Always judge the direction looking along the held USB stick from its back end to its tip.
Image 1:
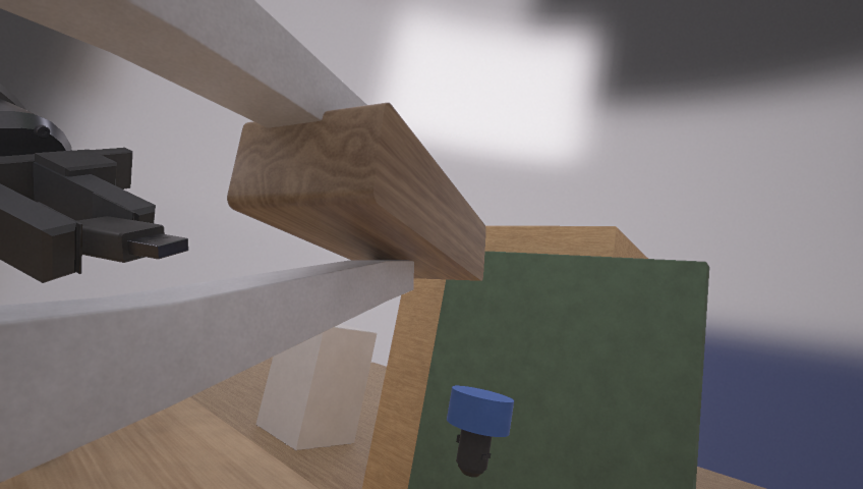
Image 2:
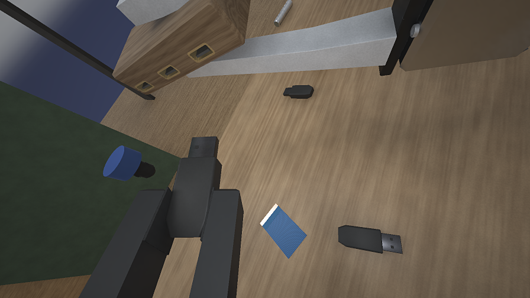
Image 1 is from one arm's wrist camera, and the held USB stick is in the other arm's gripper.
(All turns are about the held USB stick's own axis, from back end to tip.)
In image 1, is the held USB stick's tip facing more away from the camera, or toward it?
Toward

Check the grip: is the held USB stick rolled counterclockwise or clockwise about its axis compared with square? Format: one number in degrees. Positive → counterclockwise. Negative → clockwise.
4
